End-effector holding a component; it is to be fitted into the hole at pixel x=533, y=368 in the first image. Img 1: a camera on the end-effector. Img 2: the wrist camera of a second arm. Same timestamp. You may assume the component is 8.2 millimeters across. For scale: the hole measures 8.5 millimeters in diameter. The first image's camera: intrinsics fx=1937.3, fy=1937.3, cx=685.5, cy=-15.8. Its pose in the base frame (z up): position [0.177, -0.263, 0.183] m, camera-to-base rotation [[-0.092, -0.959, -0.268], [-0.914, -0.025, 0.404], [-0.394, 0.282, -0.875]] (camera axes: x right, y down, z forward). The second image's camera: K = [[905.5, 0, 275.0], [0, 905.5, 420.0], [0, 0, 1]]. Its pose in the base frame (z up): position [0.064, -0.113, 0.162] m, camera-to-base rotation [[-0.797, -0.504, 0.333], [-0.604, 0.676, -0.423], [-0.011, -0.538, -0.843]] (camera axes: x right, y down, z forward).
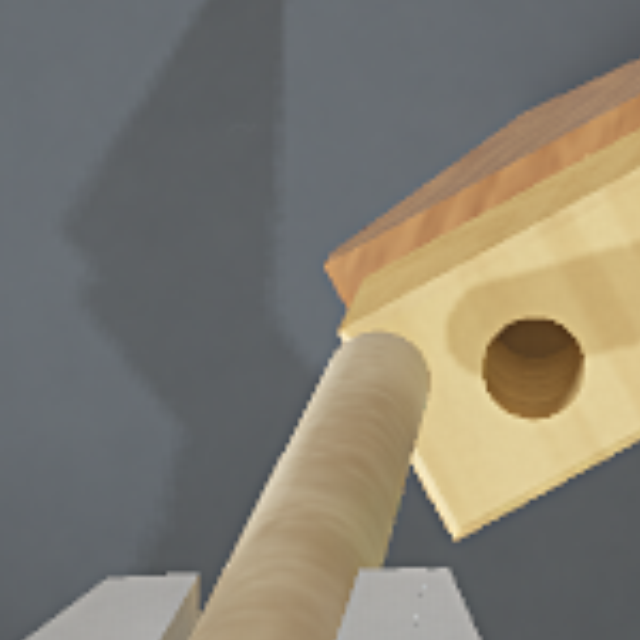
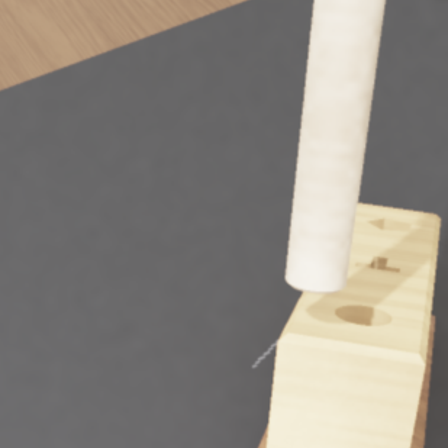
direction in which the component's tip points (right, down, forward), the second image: [-0.09, 0.88, 0.46]
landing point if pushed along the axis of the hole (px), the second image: (309, 332)
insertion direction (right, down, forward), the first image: [-0.07, -0.04, 1.00]
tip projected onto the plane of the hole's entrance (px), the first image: (386, 360)
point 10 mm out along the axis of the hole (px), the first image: (532, 399)
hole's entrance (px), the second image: (363, 315)
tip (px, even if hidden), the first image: (378, 381)
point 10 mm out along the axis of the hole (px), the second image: (373, 248)
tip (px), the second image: (315, 284)
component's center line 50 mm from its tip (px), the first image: (286, 618)
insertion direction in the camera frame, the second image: [-0.10, 0.89, 0.45]
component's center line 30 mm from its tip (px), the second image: (344, 43)
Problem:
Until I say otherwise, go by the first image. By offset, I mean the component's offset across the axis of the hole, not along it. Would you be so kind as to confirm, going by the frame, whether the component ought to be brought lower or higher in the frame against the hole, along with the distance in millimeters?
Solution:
Lower, 0.9 mm
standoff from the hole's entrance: 6.9 mm
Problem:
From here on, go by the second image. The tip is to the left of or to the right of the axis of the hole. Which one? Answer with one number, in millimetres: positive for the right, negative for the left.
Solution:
-7.2
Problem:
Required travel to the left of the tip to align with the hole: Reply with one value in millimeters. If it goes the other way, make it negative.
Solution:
-7.2
